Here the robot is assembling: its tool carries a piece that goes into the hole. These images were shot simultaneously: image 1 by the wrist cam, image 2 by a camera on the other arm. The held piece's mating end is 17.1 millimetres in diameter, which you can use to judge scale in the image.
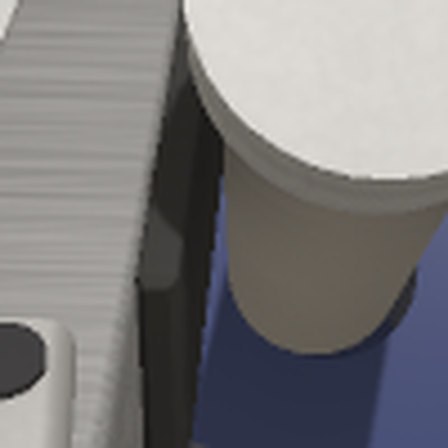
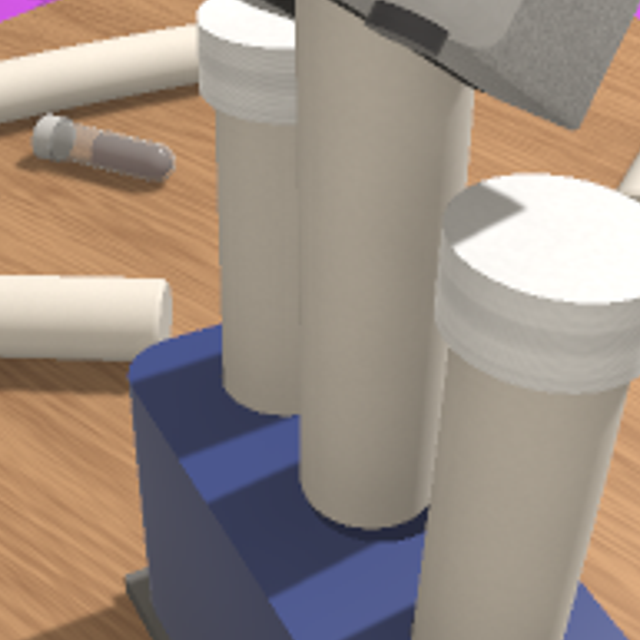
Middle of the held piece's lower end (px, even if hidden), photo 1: (314, 267)
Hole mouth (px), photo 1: (329, 268)
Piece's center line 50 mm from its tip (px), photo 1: (339, 165)
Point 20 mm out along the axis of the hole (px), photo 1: (333, 222)
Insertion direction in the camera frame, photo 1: [-0.03, 0.38, 0.93]
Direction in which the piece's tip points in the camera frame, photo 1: [-0.05, 0.32, 0.95]
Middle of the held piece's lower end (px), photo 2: (368, 482)
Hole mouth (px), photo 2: (376, 492)
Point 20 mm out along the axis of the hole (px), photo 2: (387, 367)
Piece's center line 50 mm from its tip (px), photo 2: (383, 140)
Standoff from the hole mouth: 1 mm
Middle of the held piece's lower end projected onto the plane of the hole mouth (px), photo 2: (368, 486)
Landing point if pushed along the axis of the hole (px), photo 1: (314, 268)

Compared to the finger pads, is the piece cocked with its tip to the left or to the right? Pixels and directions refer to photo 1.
Left

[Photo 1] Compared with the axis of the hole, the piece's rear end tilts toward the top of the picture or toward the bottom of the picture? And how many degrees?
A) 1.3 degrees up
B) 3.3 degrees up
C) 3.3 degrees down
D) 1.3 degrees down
C

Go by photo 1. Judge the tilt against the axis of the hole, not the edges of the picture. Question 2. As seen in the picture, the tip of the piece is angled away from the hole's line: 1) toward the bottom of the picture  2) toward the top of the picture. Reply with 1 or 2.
2

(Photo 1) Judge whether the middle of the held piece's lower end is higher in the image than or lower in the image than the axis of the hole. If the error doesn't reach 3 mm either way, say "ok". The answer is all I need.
ok

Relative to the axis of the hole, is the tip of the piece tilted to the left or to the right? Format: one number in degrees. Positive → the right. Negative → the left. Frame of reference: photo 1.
-1.4

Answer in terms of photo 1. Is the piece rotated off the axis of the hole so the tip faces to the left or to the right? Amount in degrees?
Left, 1.4 degrees

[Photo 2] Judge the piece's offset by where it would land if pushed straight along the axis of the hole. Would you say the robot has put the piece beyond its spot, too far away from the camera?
Yes

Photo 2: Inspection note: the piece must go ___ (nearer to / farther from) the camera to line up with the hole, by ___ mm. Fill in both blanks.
Nearer to, 1 mm
